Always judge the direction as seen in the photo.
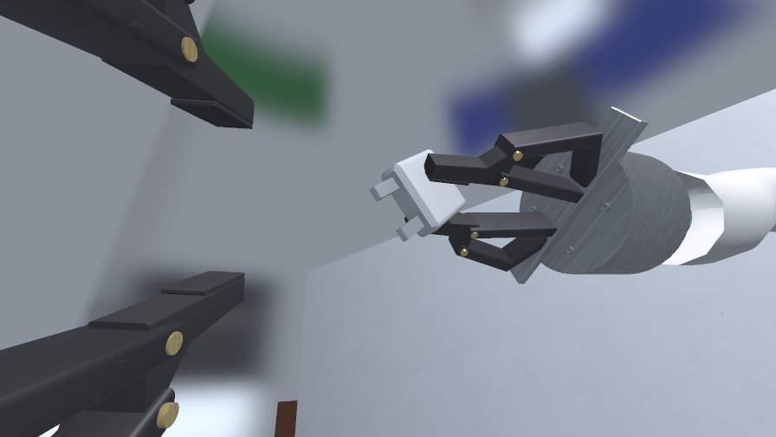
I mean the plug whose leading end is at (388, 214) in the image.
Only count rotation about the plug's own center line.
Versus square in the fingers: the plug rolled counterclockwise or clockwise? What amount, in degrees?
clockwise, 30°
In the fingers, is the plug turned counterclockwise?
no
